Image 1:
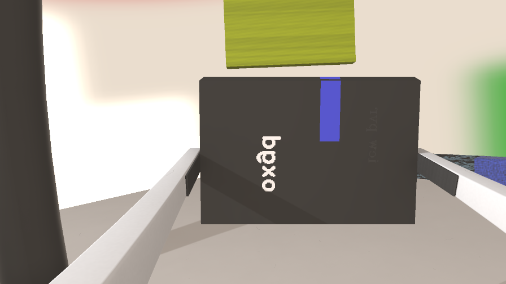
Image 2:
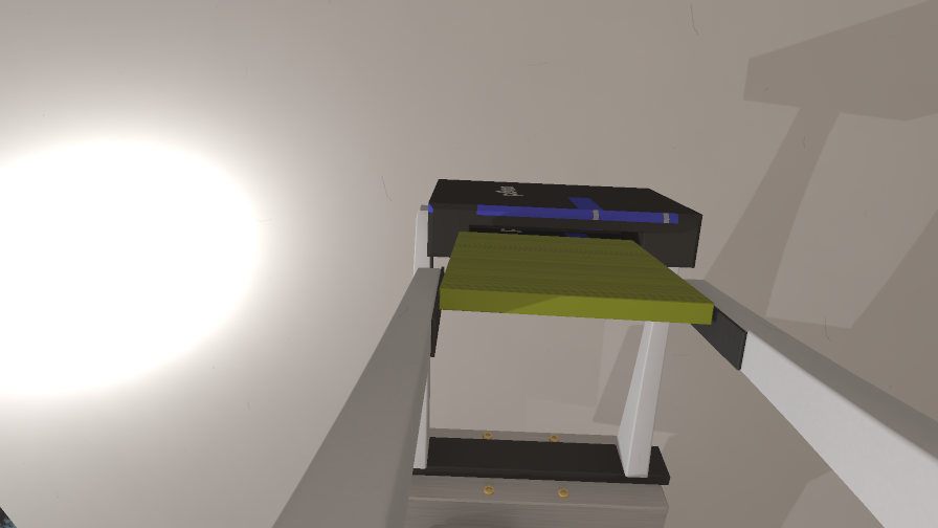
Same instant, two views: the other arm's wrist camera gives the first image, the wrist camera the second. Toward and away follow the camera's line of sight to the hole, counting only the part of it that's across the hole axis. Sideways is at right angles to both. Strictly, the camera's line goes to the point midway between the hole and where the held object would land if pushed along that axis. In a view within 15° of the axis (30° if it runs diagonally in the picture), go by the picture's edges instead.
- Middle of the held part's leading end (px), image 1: (290, 65)
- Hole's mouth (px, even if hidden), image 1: (300, 78)
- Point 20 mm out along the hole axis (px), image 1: (301, 31)
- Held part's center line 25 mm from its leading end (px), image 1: (288, 7)
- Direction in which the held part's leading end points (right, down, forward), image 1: [0.04, 1.00, 0.03]
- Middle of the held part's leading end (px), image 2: (544, 242)
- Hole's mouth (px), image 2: (556, 239)
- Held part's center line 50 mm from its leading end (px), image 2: (563, 281)
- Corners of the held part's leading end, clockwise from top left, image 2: (459, 231), (632, 240), (630, 254), (458, 245)
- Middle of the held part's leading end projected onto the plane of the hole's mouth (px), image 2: (542, 238)
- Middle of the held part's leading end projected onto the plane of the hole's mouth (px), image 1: (290, 78)
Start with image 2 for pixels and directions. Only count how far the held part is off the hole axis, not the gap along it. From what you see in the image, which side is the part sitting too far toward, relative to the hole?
The left
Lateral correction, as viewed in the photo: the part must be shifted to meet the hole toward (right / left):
Right
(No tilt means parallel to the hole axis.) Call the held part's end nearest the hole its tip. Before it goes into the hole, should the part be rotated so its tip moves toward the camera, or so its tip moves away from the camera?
It should be rotated so its tip moves toward the camera.
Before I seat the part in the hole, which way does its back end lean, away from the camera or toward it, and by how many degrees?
Toward the camera, by 4 degrees.
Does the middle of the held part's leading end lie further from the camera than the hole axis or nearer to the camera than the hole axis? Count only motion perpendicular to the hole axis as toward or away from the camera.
Nearer
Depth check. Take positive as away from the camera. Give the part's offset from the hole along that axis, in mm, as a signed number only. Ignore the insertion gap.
-2.4
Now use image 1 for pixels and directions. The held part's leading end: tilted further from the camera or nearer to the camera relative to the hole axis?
Nearer
